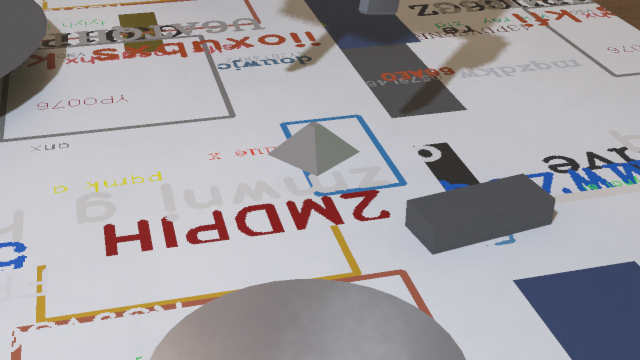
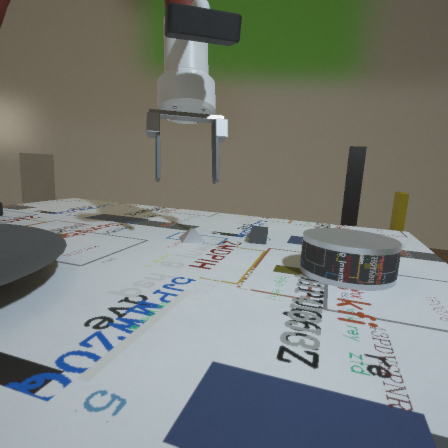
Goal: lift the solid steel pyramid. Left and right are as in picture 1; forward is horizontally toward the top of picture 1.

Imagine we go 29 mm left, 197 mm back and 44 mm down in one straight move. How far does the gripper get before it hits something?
About 160 mm
